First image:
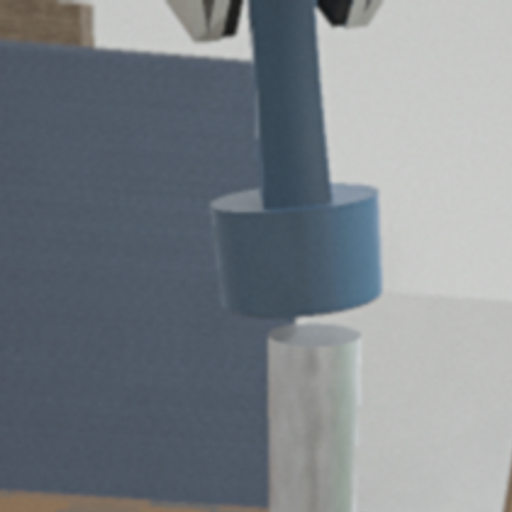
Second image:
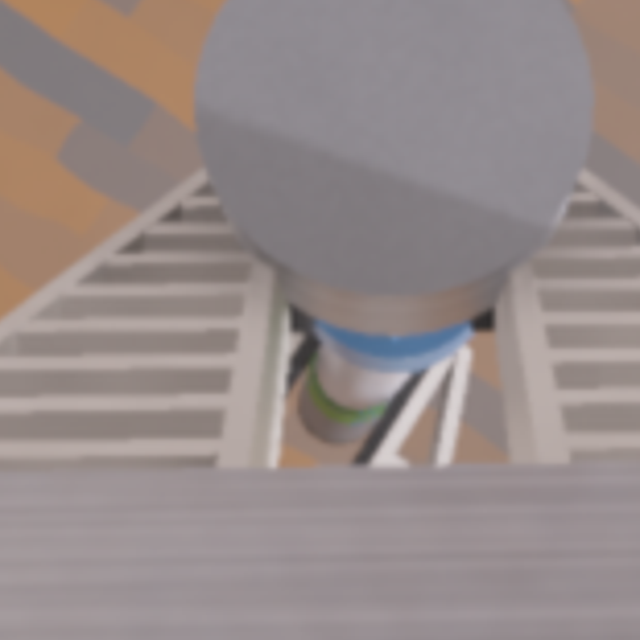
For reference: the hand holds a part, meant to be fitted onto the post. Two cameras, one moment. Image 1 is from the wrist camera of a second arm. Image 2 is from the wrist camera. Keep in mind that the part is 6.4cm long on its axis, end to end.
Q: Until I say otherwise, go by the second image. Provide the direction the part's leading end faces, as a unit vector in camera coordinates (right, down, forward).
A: [-0.02, 0.22, 0.97]
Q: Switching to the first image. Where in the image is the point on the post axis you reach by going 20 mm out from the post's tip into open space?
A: [315, 148]
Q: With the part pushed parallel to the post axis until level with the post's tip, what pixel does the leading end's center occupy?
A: [302, 328]
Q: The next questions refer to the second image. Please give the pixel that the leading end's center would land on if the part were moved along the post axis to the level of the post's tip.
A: [392, 284]
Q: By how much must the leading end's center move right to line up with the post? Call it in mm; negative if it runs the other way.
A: 0
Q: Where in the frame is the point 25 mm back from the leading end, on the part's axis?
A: [394, 226]
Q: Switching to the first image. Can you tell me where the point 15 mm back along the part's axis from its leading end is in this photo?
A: [291, 161]
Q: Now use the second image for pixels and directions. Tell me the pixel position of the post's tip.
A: [387, 317]
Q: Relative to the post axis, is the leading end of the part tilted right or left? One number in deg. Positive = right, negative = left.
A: 5
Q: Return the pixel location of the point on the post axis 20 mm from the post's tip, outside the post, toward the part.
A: [404, 288]
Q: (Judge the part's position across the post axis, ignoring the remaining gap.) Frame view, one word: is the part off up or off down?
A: up
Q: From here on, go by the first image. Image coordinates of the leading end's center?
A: [302, 297]
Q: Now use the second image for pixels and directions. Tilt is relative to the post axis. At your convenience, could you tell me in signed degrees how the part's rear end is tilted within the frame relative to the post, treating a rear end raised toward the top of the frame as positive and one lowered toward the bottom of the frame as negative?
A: +2°
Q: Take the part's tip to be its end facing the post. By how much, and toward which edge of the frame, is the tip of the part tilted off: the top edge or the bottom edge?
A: 2° toward the bottom edge
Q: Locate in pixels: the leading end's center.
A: [394, 278]
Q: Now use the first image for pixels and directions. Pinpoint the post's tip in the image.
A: [314, 334]
